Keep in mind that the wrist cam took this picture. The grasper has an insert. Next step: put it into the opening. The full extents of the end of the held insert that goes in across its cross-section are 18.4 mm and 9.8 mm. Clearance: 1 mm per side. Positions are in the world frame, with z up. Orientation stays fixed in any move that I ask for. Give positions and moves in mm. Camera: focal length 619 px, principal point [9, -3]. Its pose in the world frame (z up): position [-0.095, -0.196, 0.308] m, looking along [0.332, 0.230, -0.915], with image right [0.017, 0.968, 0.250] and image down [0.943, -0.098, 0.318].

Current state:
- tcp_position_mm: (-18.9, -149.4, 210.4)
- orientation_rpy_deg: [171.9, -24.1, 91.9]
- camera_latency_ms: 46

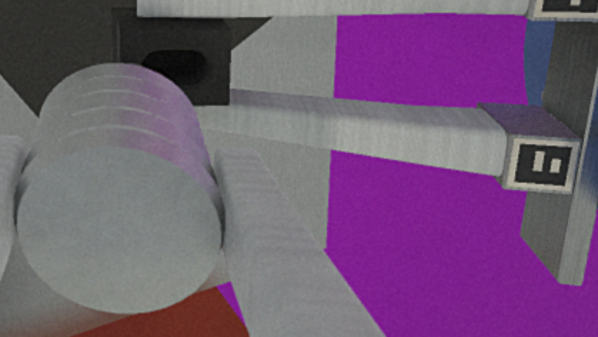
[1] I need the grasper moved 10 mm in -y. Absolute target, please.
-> (-18.9, -159.4, 210.4)

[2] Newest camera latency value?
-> 46 ms

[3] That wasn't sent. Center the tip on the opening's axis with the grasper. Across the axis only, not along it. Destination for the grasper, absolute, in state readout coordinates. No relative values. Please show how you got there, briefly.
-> Now at (-18.9, -149.4, 210.4)
Move by (-0.3, 16.5, 6.3)
x: -18.9 - 0.3 = -19.2
y: -149.4 + 16.5 = -132.9
z: 210.4 + 6.3 = 216.7
Answer: (-19.2, -132.9, 216.7)
